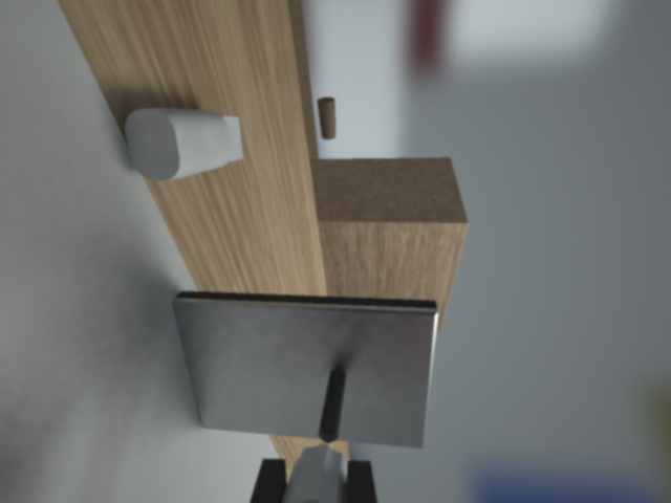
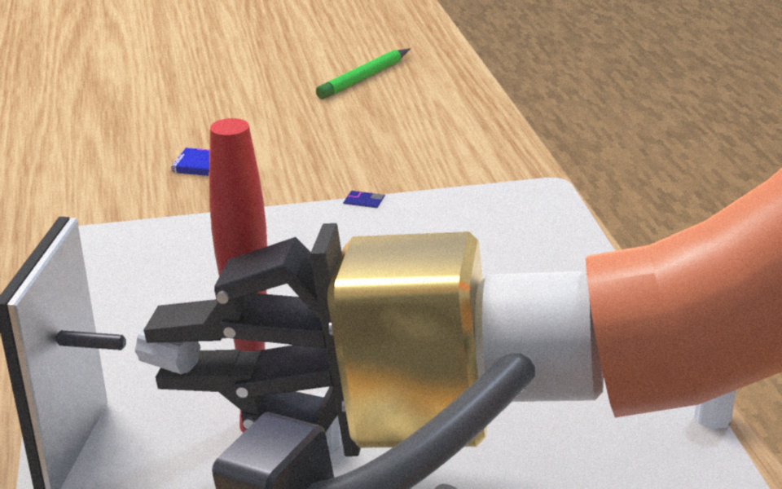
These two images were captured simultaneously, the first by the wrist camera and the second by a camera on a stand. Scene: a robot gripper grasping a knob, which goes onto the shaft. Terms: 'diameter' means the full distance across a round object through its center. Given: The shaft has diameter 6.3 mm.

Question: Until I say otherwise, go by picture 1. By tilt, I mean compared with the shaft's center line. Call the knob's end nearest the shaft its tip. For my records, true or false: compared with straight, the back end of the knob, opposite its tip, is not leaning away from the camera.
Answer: True
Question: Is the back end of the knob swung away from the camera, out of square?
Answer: No
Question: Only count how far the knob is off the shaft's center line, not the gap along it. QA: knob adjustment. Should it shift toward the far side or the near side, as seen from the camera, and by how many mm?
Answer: Near side, 2 mm
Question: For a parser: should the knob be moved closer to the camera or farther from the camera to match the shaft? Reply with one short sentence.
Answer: It should be moved closer to the camera.
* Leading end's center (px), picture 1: (321, 470)
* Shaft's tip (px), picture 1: (327, 438)
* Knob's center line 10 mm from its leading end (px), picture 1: (316, 497)
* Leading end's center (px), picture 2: (146, 342)
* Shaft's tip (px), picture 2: (124, 342)
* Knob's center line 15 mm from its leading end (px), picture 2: (177, 351)
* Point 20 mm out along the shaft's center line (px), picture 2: (173, 346)
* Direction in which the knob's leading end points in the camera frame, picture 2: [-0.88, -0.21, 0.43]
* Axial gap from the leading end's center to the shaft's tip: 0.8 cm
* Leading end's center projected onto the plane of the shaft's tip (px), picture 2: (126, 340)
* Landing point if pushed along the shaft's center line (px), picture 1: (326, 443)
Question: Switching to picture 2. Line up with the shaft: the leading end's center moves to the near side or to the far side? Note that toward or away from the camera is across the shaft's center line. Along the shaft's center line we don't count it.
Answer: Near side
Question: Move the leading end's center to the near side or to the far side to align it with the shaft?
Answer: Near side
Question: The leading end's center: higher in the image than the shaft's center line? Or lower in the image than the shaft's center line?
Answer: Higher
